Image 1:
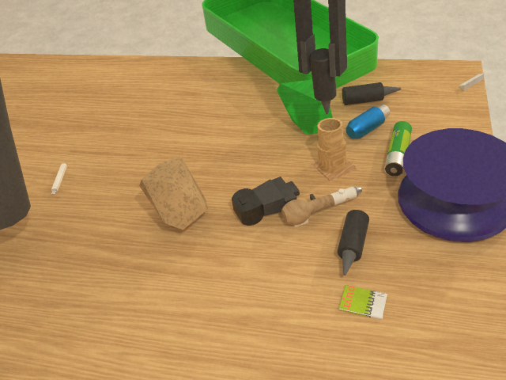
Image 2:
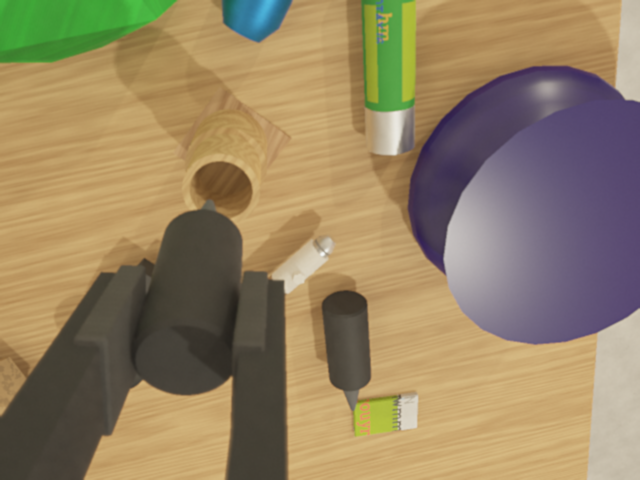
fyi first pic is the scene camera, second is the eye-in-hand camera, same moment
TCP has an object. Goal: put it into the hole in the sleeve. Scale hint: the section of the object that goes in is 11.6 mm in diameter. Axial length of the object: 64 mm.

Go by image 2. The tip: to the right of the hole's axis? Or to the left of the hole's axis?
Left
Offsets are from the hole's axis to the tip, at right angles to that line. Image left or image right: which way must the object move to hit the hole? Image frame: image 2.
Image right
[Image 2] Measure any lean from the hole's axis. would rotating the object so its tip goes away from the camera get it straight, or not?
yes
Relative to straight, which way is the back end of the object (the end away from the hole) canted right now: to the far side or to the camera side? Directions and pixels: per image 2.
Far side
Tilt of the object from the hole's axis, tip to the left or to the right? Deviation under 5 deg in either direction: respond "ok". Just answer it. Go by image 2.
ok
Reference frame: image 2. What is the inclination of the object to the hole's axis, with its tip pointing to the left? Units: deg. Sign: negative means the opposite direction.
2
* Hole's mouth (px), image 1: (330, 124)
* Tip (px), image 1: (327, 113)
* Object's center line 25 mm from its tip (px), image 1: (325, 91)
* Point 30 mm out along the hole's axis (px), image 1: (328, 97)
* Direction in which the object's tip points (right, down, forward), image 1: [0.16, 0.70, 0.69]
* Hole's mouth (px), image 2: (221, 190)
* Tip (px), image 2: (209, 203)
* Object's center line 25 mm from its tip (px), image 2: (202, 250)
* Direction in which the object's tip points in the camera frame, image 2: [-0.09, -0.52, 0.85]
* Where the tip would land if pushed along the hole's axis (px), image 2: (213, 188)
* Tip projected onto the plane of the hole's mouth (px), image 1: (327, 124)
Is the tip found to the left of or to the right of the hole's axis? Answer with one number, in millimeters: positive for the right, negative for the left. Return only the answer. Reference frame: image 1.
-2.0
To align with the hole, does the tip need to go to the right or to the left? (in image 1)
Right
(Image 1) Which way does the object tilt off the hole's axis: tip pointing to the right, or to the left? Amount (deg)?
1 deg right
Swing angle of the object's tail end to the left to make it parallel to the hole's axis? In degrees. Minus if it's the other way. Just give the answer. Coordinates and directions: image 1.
-1
